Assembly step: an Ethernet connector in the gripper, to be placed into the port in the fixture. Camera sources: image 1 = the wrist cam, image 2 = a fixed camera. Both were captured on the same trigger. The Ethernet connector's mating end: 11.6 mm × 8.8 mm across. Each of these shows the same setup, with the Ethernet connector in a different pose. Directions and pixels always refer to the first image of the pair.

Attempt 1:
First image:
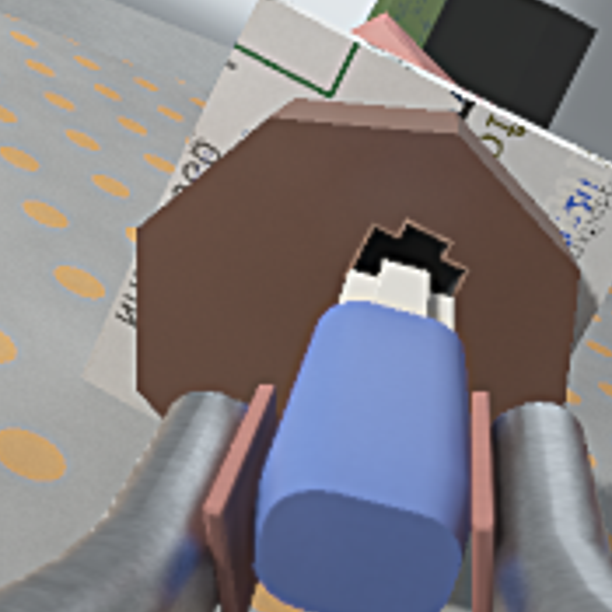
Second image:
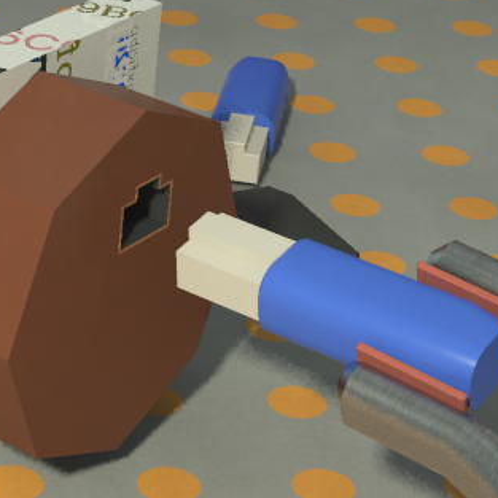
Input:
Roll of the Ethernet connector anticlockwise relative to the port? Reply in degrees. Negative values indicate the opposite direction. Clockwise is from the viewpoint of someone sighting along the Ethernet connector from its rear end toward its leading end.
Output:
10.9
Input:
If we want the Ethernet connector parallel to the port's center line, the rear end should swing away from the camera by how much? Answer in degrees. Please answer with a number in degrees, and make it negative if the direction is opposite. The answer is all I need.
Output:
0.3
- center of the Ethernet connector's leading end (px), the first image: (393, 310)

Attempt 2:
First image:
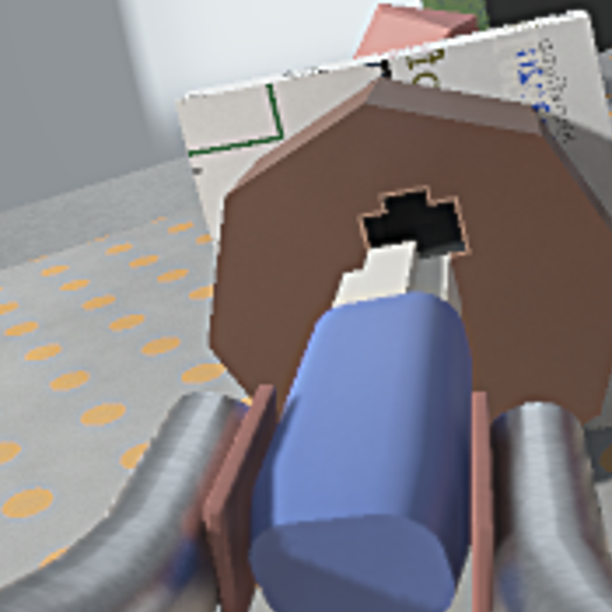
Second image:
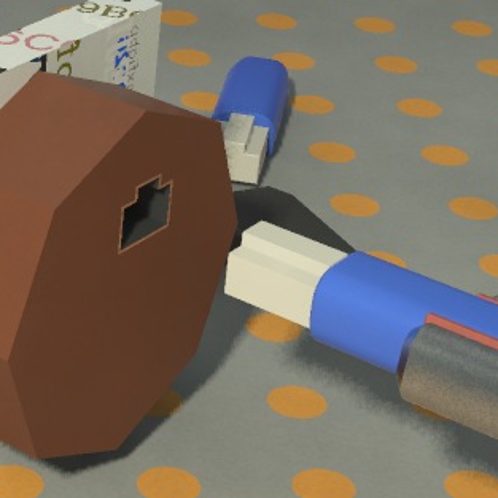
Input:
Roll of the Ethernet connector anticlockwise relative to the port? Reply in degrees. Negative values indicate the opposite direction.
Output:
0.0
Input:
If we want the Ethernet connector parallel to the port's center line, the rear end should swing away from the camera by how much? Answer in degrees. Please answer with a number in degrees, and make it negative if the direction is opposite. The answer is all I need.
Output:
0.1
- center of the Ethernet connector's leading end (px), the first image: (403, 290)

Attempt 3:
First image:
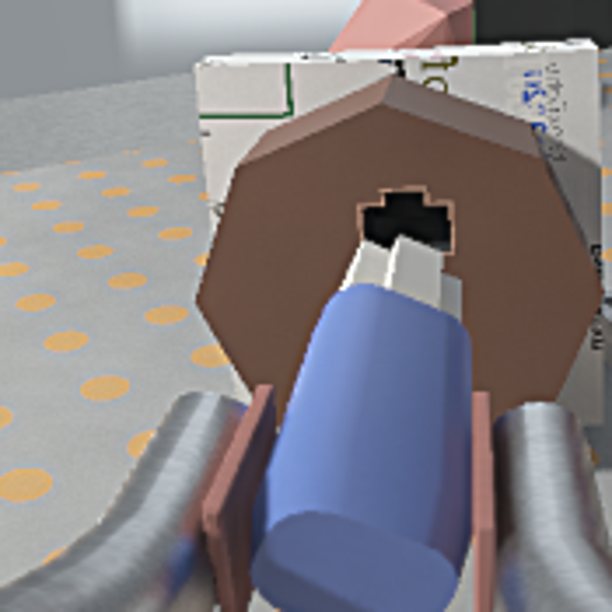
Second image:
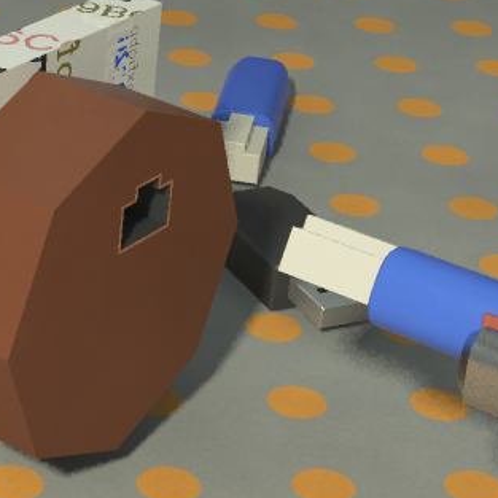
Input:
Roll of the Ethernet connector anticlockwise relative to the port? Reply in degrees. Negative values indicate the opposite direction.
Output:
-27.0
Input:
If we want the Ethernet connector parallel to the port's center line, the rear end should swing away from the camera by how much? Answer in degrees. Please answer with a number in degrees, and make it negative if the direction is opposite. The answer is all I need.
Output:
0.8
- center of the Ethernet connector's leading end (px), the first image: (401, 284)
